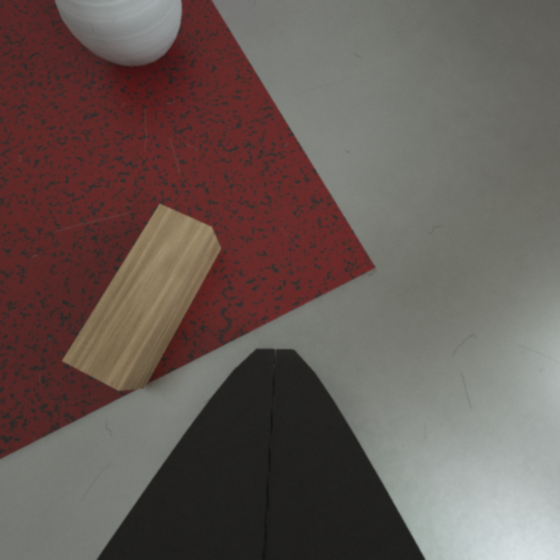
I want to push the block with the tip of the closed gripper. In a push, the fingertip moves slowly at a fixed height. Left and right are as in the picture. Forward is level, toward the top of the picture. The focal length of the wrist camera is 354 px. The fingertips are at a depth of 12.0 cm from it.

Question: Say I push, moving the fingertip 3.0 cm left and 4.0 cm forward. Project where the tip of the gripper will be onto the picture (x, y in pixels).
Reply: (194, 246)

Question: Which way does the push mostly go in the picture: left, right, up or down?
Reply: up

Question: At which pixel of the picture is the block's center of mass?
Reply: (151, 297)

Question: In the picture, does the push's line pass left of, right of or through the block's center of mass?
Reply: Right of it

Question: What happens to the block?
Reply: It slides, and turns counterclockwise by about 25° (seen from above).

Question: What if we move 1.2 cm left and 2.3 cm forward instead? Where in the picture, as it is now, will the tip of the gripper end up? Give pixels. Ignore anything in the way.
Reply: (240, 290)
